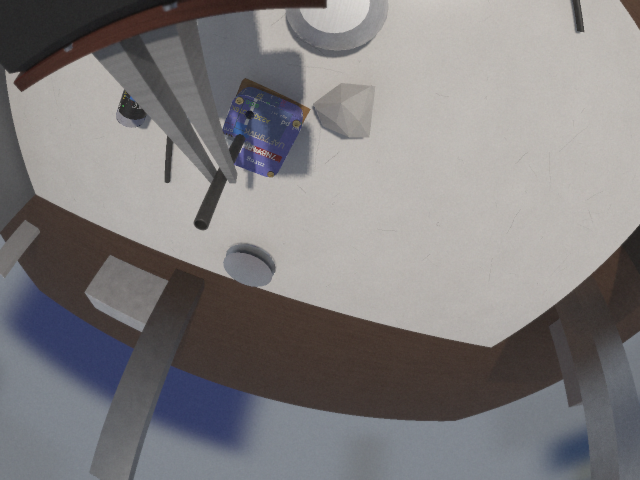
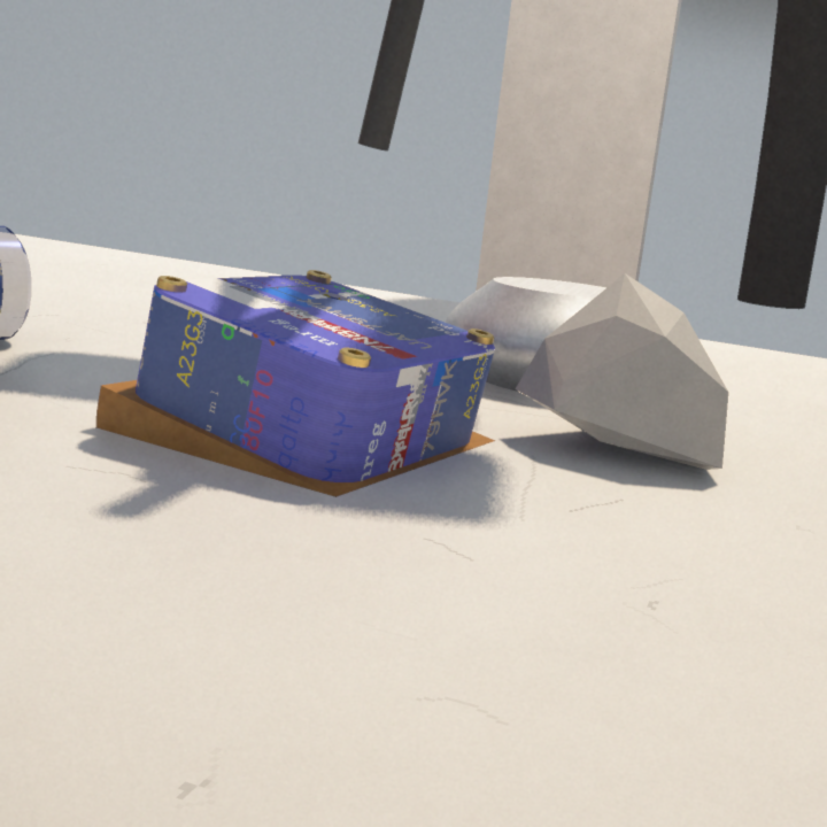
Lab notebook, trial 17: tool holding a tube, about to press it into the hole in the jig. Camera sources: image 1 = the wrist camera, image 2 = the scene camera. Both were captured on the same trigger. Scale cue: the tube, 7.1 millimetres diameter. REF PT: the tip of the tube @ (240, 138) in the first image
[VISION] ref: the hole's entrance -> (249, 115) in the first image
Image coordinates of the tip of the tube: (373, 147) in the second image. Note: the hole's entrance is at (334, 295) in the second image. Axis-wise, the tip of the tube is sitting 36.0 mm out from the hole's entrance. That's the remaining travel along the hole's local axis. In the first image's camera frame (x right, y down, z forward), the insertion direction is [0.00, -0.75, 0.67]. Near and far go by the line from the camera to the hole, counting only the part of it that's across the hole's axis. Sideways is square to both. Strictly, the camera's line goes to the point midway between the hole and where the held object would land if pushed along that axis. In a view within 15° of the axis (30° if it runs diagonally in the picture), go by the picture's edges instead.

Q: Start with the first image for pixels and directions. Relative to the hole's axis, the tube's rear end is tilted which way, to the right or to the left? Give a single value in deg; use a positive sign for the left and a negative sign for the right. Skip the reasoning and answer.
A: -1
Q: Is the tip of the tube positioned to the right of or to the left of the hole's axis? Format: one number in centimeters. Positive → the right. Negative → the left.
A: 0.28
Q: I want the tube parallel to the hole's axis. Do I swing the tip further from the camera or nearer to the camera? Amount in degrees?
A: 0°
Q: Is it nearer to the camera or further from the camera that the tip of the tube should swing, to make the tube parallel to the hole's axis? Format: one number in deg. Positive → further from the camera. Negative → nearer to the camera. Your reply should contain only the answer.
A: 0
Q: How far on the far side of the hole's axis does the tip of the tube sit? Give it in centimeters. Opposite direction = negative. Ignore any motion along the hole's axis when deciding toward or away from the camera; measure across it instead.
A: 0.16
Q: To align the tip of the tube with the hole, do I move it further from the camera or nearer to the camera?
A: nearer
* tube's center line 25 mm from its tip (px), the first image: (230, 158)
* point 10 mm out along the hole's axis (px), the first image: (246, 120)
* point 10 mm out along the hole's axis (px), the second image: (343, 254)
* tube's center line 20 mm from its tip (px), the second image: (394, 57)
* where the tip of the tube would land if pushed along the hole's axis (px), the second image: (338, 298)
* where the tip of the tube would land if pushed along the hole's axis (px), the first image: (251, 118)
